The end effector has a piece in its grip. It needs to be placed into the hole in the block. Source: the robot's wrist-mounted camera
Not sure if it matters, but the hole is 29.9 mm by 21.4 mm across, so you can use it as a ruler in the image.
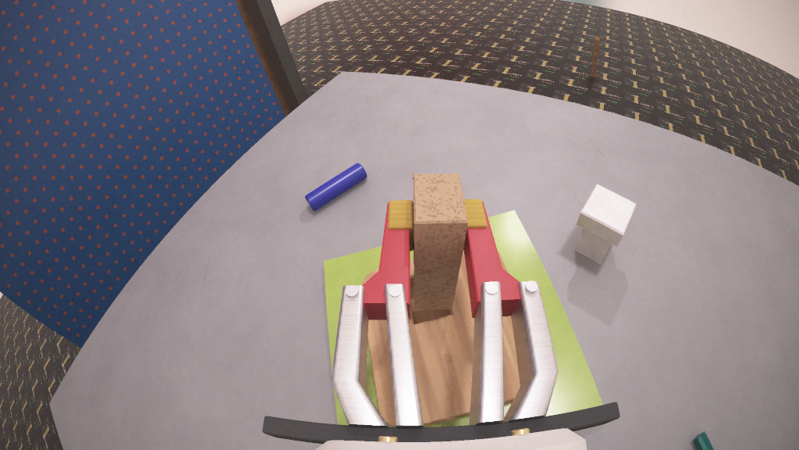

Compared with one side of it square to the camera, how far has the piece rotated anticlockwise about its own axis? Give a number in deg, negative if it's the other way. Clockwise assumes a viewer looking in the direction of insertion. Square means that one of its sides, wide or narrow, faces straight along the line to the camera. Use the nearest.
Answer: 6
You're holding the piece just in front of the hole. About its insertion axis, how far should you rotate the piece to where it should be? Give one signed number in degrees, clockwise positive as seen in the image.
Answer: -11°
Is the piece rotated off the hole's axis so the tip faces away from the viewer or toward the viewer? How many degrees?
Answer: 1° toward
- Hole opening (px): (426, 295)
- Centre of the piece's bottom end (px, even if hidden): (432, 287)
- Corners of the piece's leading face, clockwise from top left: (415, 267), (446, 266), (450, 308), (415, 309)
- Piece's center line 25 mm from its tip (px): (434, 260)
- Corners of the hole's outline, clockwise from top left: (403, 278), (438, 269), (451, 313), (413, 323)
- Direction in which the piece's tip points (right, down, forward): [0.04, 0.68, 0.73]
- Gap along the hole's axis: 8.4 mm
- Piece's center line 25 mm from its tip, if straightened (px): (426, 263)
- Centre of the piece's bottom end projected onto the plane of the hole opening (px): (433, 293)
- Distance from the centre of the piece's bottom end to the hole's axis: 4.2 mm
